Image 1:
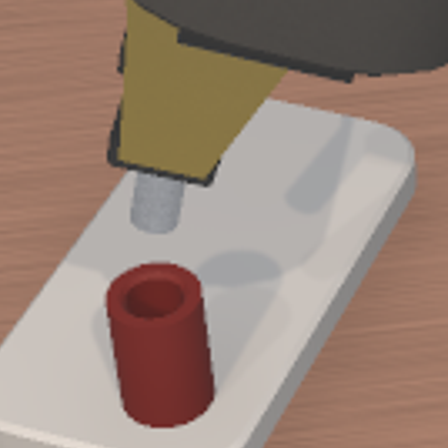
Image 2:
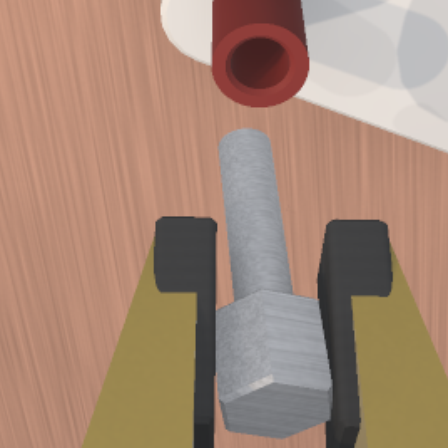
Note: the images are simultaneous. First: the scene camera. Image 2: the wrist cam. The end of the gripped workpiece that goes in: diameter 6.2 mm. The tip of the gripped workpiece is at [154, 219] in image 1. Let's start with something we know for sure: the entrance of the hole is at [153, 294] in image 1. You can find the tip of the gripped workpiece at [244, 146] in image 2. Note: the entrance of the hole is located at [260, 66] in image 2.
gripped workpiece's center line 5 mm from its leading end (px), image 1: [159, 188]
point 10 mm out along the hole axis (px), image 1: [145, 238]
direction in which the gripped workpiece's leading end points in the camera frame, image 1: [-0.25, 0.81, 0.54]
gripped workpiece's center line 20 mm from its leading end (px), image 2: [262, 291]
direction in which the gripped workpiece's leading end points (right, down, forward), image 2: [-0.06, -0.69, 0.72]
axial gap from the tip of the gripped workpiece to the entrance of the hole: 15.3 mm
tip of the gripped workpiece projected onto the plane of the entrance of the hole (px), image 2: [242, 78]
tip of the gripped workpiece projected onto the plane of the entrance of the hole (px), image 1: [166, 306]

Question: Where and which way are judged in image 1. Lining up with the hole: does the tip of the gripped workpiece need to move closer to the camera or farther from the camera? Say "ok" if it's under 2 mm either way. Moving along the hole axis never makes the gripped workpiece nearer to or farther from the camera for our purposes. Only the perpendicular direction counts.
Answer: farther

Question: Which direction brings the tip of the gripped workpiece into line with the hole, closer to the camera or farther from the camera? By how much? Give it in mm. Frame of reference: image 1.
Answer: 2.5 mm farther

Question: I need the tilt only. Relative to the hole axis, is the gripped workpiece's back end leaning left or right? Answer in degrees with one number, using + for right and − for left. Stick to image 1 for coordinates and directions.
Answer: 14

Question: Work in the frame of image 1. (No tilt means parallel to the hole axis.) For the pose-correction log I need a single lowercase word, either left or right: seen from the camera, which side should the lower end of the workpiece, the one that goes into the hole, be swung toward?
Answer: right

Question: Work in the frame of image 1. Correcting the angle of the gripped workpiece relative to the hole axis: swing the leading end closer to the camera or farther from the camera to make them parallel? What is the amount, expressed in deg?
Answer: 3 deg farther

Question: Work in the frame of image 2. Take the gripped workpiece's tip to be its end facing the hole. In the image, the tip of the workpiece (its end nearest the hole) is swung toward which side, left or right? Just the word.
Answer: left

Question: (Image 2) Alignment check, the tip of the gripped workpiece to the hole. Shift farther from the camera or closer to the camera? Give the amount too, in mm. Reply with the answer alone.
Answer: 1.7 mm closer
